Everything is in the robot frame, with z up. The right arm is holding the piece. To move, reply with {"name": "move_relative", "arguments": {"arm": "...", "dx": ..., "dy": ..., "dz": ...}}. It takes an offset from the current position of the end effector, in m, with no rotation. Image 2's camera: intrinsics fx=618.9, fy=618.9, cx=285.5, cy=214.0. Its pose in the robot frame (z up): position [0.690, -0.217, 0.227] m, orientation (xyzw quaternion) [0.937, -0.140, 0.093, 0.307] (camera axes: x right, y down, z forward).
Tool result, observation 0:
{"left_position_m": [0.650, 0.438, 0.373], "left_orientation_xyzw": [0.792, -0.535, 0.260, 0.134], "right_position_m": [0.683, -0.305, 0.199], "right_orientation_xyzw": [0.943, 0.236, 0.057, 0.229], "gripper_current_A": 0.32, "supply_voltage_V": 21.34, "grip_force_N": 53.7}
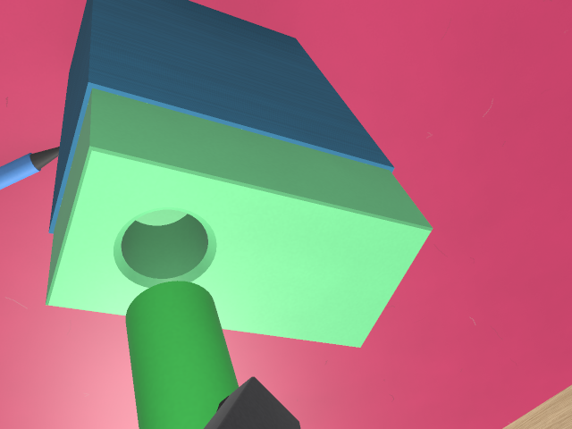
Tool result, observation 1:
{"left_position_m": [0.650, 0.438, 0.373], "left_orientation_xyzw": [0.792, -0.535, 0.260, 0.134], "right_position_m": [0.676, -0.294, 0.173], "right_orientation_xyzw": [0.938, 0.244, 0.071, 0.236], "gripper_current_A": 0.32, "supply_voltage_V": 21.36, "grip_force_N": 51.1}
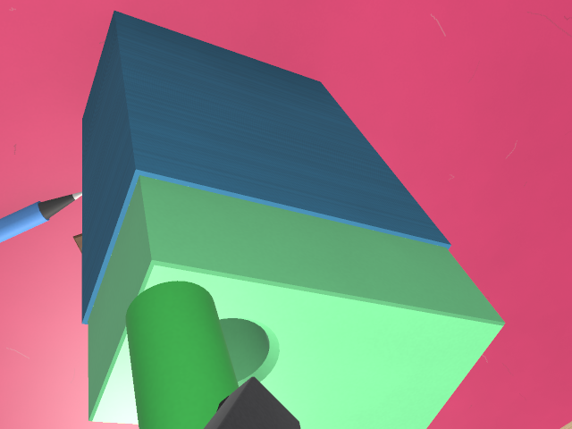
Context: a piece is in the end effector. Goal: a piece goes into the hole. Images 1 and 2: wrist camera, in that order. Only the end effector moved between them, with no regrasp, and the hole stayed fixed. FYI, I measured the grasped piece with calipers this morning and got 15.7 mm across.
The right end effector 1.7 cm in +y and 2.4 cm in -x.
{"name": "move_relative", "arguments": {"arm": "right", "dx": -0.024, "dy": 0.017, "dz": 0.000}}
